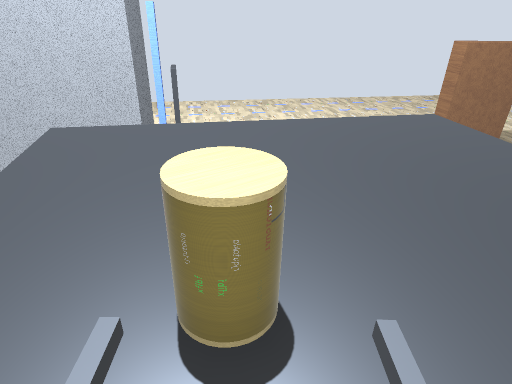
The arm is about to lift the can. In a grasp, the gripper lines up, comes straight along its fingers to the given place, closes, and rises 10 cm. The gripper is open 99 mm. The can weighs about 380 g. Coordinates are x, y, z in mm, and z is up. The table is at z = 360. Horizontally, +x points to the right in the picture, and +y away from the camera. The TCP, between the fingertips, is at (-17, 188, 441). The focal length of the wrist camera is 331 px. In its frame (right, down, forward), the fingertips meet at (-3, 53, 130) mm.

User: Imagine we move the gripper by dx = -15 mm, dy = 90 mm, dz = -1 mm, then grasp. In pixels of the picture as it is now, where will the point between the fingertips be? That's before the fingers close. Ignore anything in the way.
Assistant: (227, 210)

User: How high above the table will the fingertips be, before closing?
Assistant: 80 mm

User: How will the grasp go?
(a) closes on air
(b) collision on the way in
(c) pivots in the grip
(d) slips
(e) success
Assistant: e

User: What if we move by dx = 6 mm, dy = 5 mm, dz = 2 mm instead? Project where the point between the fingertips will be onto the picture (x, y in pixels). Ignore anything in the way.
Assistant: (262, 312)

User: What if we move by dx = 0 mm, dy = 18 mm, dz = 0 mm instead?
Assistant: (249, 292)

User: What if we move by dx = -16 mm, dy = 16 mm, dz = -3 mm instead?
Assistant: (213, 300)

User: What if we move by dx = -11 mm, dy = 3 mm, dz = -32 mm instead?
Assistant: (224, 368)
